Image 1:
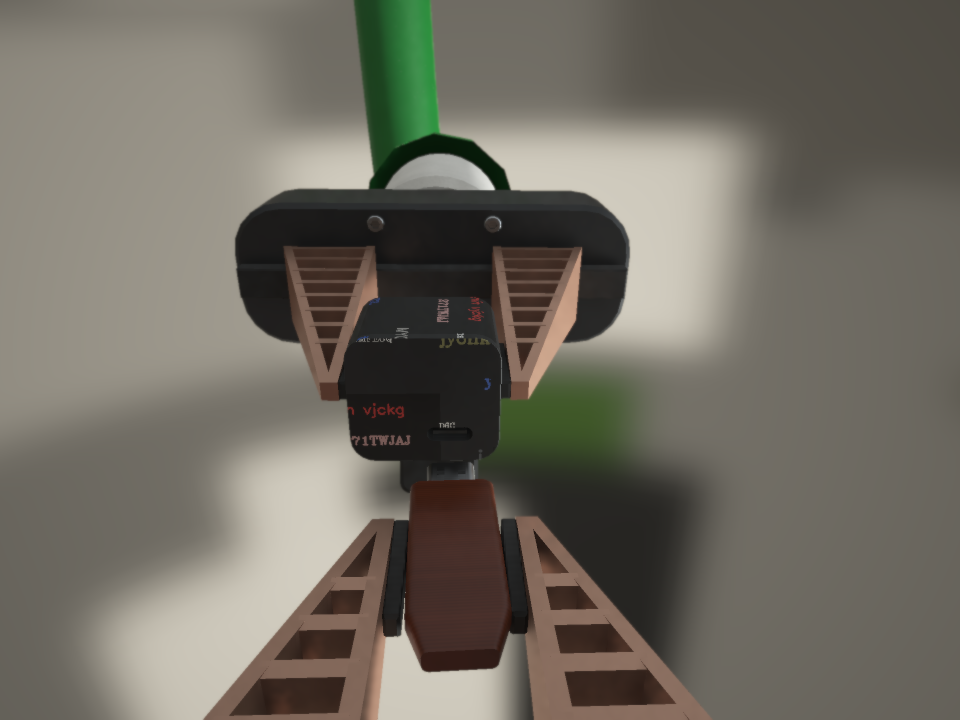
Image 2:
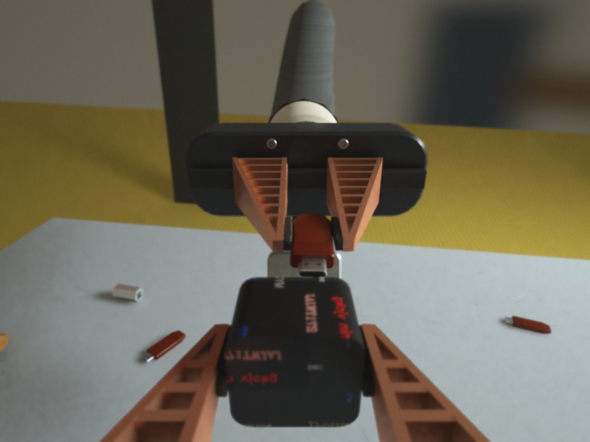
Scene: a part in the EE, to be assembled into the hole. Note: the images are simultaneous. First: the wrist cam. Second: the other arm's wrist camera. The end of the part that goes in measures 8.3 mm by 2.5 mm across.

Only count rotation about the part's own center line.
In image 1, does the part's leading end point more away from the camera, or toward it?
Away
